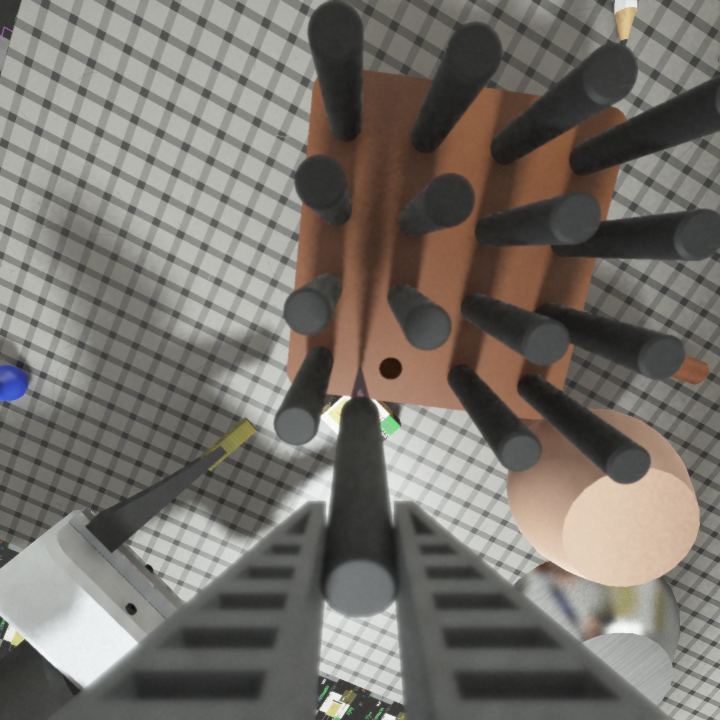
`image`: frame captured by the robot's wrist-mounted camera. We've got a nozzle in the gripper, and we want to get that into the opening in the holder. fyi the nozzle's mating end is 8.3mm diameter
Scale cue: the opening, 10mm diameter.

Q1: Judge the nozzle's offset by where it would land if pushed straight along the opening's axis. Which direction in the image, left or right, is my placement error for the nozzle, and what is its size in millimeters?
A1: Left, 13.1 mm
